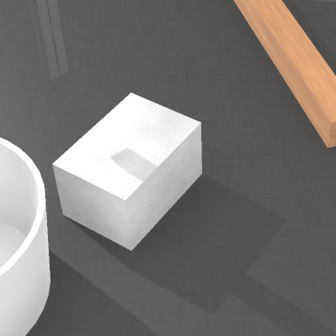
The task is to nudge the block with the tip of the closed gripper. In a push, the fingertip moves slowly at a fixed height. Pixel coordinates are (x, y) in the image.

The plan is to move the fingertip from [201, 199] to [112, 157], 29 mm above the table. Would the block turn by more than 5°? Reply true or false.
true
